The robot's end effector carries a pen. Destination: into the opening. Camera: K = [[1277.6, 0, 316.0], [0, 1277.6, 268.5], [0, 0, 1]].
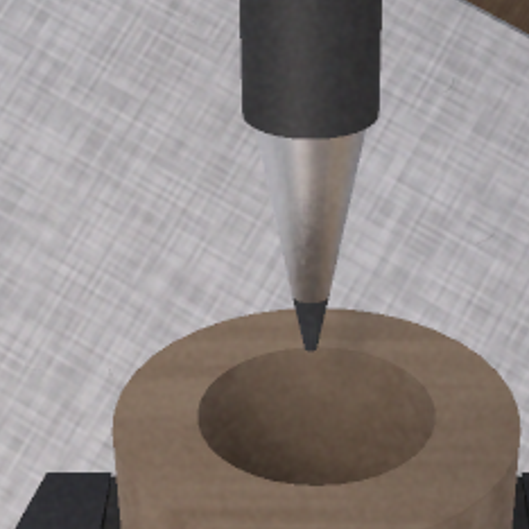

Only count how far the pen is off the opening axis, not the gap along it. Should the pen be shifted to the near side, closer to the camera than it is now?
Yes
